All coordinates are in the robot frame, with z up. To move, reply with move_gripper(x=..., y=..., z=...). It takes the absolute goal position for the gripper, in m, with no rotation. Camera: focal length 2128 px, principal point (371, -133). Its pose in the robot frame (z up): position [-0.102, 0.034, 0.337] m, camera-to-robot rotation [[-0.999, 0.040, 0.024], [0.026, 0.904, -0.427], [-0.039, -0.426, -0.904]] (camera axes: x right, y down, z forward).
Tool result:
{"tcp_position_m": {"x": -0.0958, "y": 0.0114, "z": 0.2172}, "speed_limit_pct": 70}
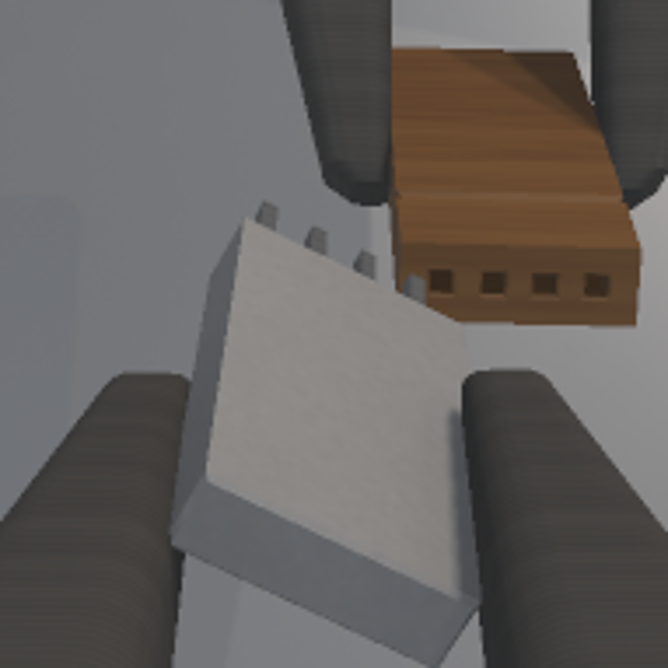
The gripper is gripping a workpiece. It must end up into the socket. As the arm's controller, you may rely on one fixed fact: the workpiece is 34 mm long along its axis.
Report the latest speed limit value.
70%

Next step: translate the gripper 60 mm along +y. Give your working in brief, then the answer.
Now at {"x": -0.0958, "y": 0.0114, "z": 0.2172}
Move by {"x": 0.0000, "y": 0.0600, "z": 0.0000}
x: -0.0958 + 0.0000 = -0.0958
y: 0.0114 + 0.0600 = 0.0714
z: 0.2172 + 0.0000 = 0.2172
=> move_gripper(x=-0.0958, y=0.0714, z=0.2172)

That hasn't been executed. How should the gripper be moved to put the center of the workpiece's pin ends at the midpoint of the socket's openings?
move_gripper(x=-0.1073, y=0.0117, z=0.2070)
